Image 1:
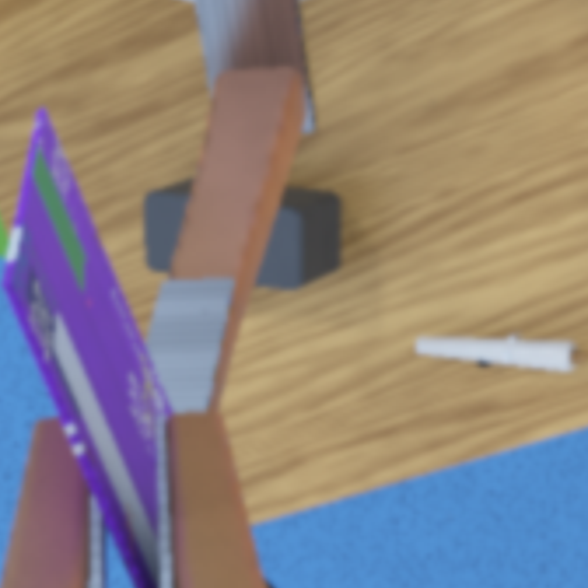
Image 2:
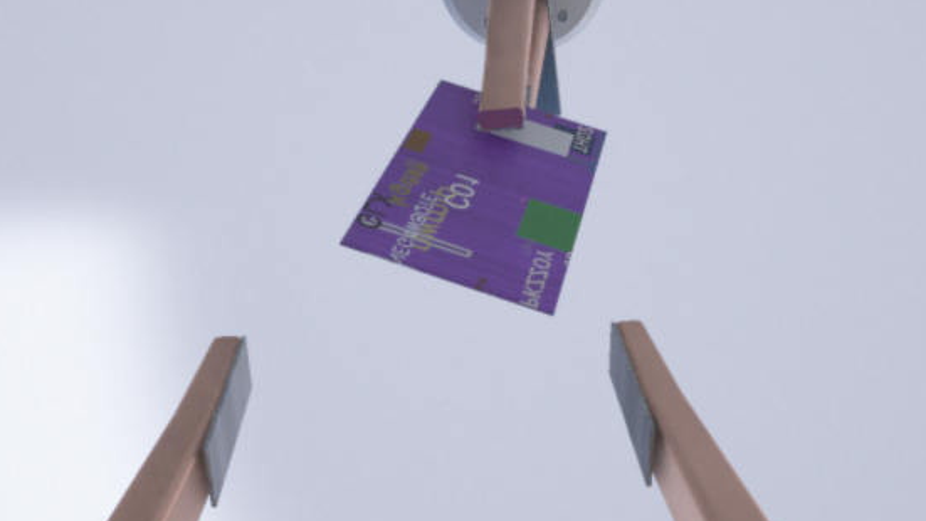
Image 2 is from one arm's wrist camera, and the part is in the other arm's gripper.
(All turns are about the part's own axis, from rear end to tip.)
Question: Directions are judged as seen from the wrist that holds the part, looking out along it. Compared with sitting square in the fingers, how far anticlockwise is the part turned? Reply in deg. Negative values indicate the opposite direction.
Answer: 20
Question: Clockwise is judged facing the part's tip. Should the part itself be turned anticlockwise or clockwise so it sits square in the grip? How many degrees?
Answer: 20° anticlockwise
